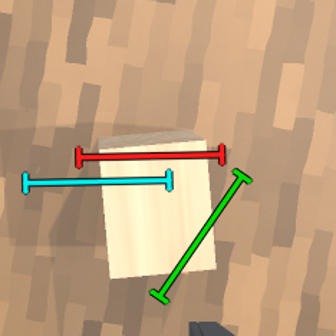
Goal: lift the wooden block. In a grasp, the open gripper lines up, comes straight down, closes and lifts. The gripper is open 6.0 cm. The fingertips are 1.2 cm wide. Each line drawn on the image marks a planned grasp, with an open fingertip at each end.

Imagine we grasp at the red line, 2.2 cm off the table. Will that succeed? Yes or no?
Yes
